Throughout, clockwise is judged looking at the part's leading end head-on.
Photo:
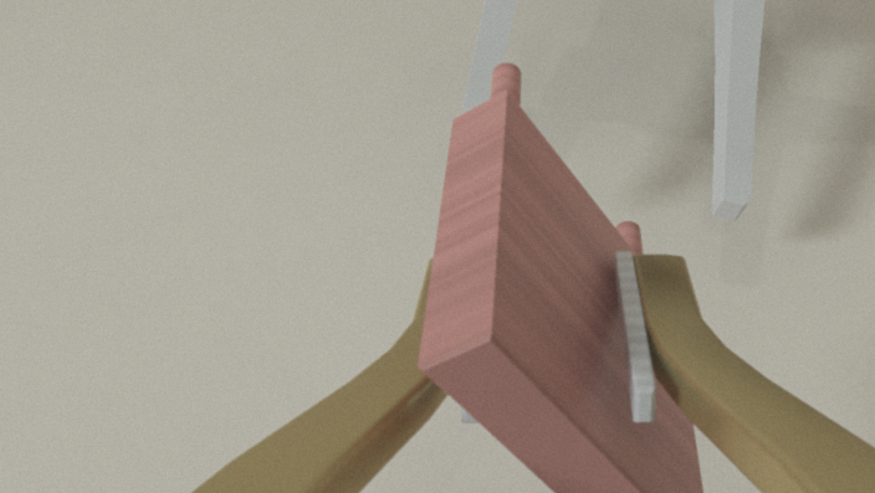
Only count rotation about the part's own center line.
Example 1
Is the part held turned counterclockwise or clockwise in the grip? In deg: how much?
clockwise, 32°
